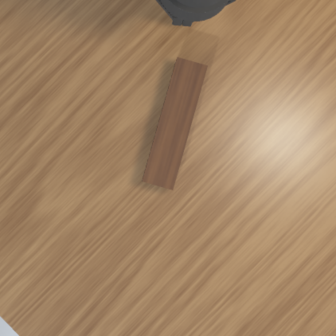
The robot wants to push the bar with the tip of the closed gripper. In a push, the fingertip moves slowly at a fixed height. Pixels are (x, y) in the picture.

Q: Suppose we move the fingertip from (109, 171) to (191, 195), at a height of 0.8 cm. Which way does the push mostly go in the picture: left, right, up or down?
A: right

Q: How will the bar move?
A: It slides, and turns counterclockwise by about 35° (seen from above).
